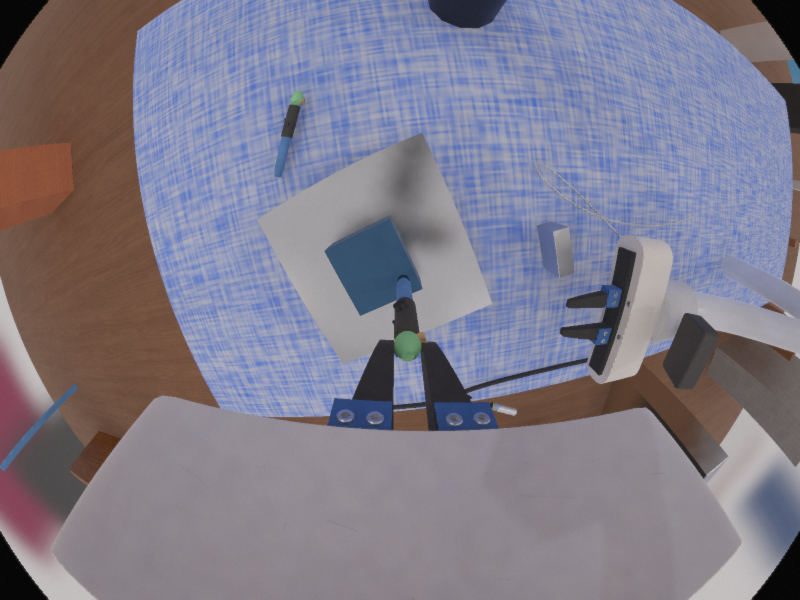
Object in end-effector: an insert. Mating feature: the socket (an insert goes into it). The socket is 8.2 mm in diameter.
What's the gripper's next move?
It's lined up and straight, so guide it straight in.

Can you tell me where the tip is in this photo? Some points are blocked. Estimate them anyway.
(403, 282)

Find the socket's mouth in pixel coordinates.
(403, 280)

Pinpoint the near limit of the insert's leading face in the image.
(403, 277)

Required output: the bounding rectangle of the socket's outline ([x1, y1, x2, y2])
[397, 274, 409, 285]

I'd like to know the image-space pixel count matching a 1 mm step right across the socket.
1.4

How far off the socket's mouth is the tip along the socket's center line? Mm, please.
4.7 mm

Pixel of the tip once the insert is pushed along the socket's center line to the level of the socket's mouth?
(403, 280)

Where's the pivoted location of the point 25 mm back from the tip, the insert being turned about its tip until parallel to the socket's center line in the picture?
(404, 296)
